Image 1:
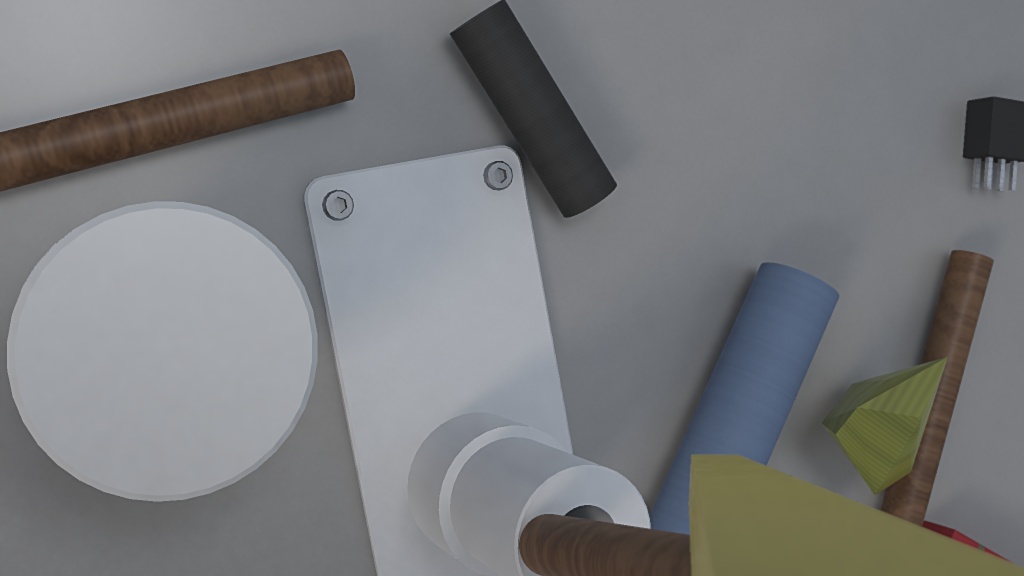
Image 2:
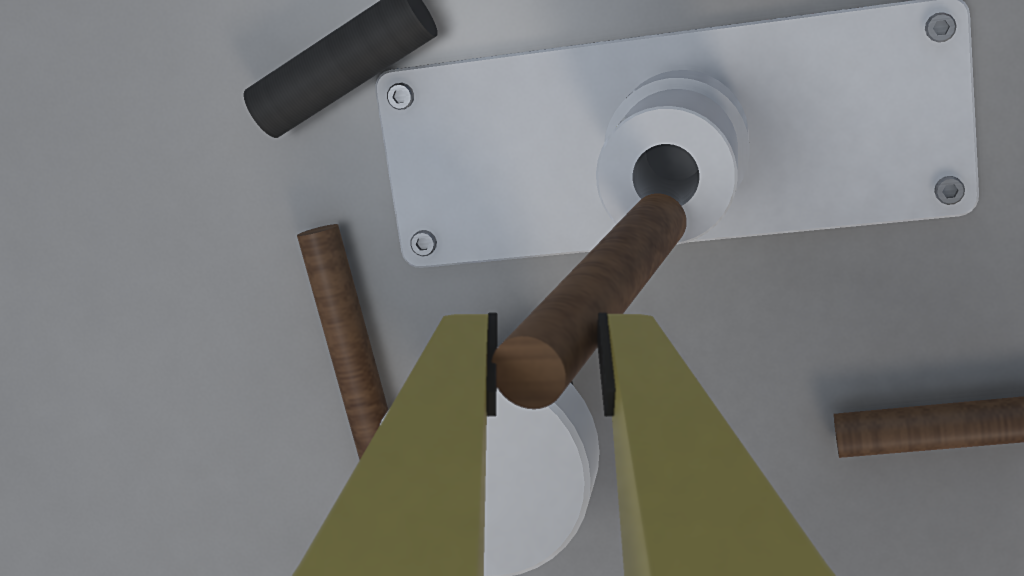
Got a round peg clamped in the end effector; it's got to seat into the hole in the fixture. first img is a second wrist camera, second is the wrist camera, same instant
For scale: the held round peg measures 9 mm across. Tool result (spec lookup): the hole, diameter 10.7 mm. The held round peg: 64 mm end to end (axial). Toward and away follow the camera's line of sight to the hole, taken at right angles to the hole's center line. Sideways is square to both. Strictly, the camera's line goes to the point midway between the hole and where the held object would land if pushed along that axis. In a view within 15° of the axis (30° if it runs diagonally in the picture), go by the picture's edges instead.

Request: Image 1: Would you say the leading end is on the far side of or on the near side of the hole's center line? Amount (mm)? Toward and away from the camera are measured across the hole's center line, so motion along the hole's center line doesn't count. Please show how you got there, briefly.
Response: Leading end at (548, 544), hole at (585, 540)
Gap along the axis ≈ 1.9 mm
Pushed straight in, it lands at (543, 542)
Its miss has a component of 36.5 px to the near side
Scale that way ≈ 6.02 px/mm
Offset = 36.5 / 6.02 = 6.1 mm
So: near side, 6.1 mm
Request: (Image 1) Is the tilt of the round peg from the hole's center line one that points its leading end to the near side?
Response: no
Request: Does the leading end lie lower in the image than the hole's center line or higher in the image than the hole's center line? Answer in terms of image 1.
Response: lower
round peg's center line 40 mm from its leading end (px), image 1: (653, 569)
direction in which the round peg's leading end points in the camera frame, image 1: [-0.27, 0.13, 0.95]
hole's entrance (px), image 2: (665, 177)
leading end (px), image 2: (659, 220)
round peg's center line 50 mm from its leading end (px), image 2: (564, 330)
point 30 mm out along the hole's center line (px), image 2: (652, 212)
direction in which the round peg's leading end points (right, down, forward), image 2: [0.34, -0.32, 0.88]
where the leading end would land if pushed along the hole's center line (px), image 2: (659, 218)
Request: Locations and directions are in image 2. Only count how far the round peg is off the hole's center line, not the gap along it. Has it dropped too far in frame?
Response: Yes
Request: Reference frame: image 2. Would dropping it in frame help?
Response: No
